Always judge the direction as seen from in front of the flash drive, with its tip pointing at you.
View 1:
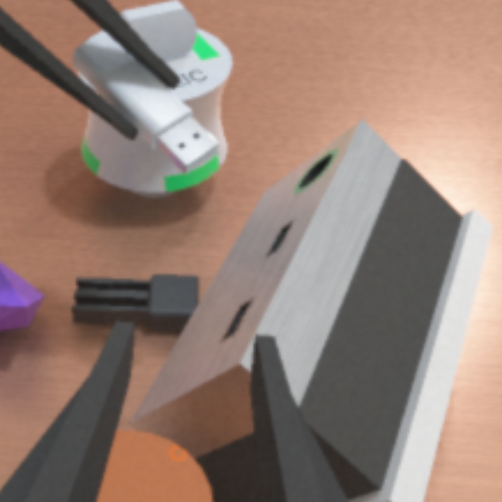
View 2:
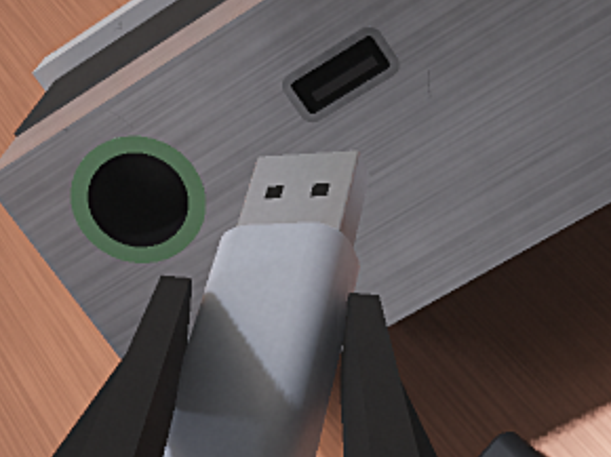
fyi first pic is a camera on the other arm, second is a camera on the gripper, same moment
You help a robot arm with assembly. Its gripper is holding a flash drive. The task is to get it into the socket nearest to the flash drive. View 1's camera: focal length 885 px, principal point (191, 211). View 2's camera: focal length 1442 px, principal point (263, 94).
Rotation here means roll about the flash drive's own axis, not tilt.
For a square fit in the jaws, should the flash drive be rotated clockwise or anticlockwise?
anticlockwise

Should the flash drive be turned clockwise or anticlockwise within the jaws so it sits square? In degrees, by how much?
anticlockwise, 22°
